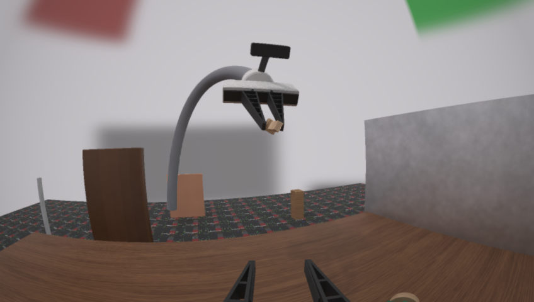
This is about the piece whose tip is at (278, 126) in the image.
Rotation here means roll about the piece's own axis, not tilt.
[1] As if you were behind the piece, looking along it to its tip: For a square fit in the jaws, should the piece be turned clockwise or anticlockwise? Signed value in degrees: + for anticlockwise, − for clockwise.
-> -28.8
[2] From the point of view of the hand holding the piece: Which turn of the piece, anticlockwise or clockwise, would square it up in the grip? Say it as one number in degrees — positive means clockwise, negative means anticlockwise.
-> 28.8
